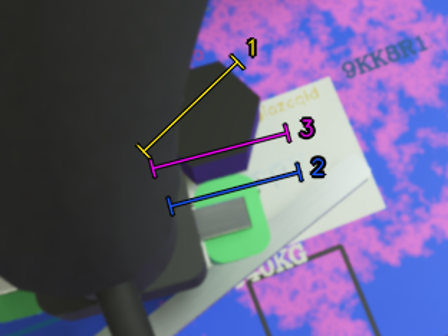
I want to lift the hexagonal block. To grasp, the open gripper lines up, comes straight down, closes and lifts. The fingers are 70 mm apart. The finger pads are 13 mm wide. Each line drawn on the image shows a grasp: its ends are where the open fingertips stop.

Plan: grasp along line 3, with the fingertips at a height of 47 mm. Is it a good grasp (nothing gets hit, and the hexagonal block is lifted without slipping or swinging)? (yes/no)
no
